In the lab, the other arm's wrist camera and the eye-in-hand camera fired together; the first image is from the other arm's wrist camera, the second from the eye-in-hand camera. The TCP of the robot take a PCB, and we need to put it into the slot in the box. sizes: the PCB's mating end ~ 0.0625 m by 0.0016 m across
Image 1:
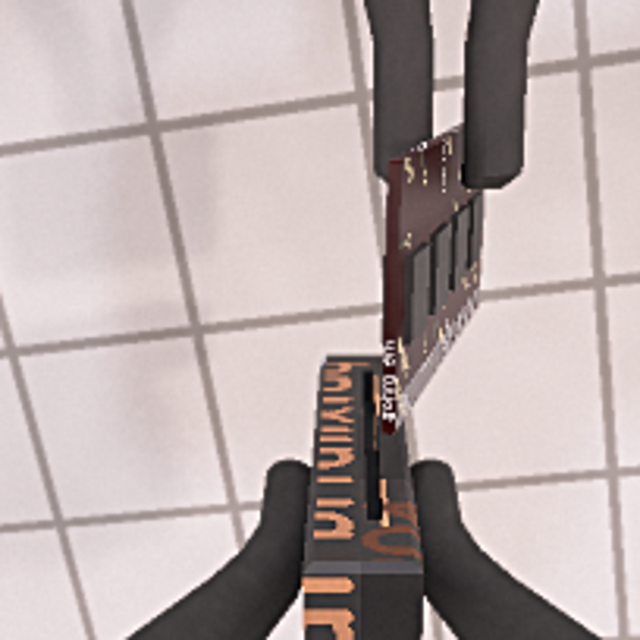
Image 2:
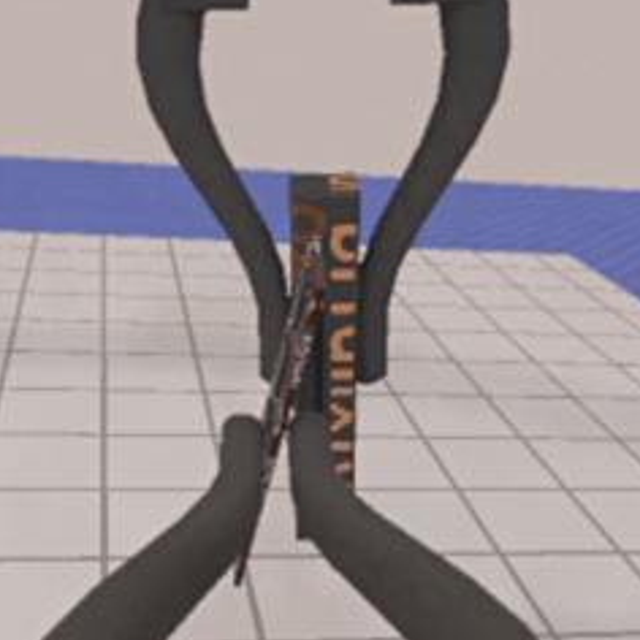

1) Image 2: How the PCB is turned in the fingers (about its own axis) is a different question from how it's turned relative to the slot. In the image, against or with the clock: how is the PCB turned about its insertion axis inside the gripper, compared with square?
with the clock
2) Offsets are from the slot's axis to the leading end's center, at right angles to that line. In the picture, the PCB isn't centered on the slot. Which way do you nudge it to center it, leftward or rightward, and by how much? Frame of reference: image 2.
Rightward, 9 mm
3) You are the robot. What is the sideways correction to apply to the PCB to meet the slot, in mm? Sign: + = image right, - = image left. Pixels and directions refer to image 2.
+9 mm
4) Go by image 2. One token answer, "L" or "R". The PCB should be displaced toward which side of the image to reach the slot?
R
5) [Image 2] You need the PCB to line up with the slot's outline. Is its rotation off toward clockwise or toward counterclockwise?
It's off toward clockwise.
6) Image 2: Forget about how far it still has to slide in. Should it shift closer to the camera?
No
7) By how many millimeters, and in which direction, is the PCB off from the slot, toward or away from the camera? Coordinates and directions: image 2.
9 mm toward the camera
